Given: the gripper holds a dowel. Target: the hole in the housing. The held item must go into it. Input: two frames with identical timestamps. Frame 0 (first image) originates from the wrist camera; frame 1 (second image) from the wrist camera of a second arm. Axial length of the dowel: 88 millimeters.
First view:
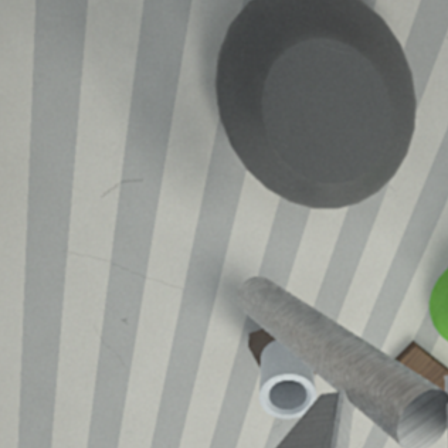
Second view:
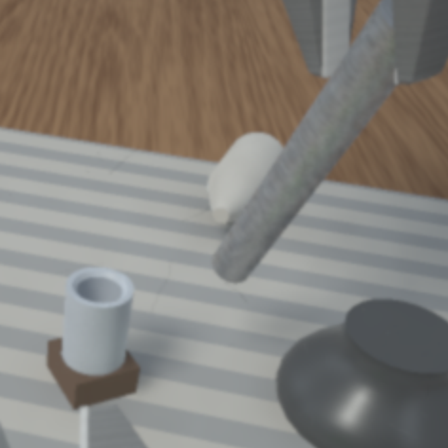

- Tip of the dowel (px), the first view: x=258, y=296
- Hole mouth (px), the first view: x=288, y=397
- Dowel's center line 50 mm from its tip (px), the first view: x=330, y=350
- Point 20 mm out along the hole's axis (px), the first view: x=289, y=431
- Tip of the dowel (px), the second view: x=231, y=265
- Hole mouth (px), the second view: x=100, y=286
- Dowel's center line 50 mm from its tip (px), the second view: x=312, y=152
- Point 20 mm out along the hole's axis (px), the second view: x=105, y=228
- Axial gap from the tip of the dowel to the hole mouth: 3 mm
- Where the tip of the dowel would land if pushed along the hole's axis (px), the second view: x=229, y=273
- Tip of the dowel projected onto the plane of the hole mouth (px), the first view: x=258, y=293
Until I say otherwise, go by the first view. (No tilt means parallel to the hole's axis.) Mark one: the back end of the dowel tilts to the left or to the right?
right
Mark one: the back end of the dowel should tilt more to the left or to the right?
left
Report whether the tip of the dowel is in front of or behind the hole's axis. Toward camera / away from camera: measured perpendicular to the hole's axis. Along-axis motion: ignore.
In front
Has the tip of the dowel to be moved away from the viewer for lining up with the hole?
Yes
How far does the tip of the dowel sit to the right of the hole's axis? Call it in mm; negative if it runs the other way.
-10
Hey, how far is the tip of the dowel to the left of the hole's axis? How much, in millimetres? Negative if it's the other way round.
10
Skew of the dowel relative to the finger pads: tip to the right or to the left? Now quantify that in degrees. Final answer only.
Left, 39°
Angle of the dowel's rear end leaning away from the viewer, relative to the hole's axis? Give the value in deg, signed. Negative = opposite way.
-9
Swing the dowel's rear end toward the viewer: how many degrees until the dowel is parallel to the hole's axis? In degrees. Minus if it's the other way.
-9
